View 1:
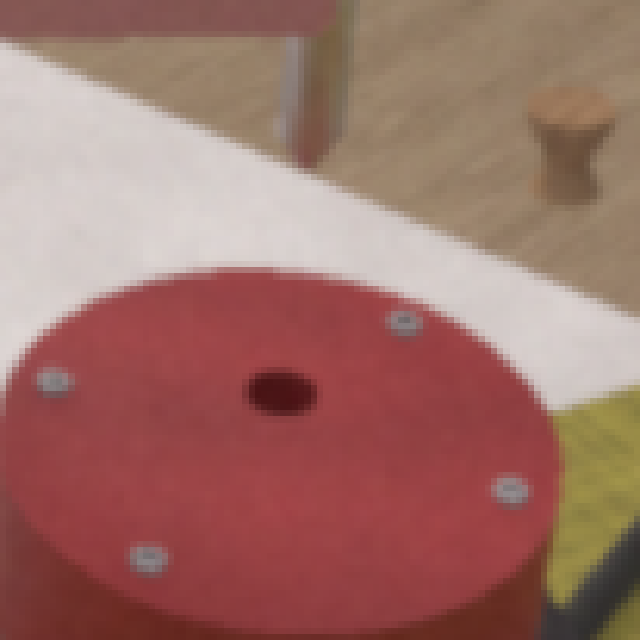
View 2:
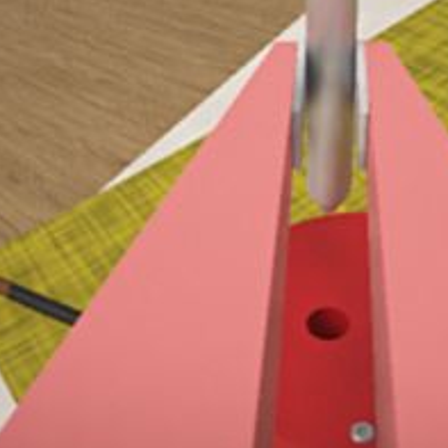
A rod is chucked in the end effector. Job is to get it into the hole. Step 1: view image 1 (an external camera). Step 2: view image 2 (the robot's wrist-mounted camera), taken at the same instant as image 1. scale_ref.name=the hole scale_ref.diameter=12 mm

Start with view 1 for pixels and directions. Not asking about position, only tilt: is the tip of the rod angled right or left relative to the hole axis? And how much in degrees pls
0°
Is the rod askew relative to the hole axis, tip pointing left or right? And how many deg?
0°
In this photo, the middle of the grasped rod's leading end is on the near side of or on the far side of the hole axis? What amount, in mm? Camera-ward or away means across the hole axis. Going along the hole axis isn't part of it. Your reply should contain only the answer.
far side, 1 mm
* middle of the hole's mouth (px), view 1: [281, 393]
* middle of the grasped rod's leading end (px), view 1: [306, 162]
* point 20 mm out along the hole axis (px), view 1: [293, 293]
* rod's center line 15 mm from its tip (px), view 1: [315, 81]
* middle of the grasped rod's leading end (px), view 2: [329, 207]
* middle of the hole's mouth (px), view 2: [327, 323]
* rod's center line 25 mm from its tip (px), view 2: [330, 120]
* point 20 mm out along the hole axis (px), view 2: [329, 276]
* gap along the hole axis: 45 mm
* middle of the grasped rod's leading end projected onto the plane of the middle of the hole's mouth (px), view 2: [326, 324]
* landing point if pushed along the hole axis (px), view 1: [279, 390]
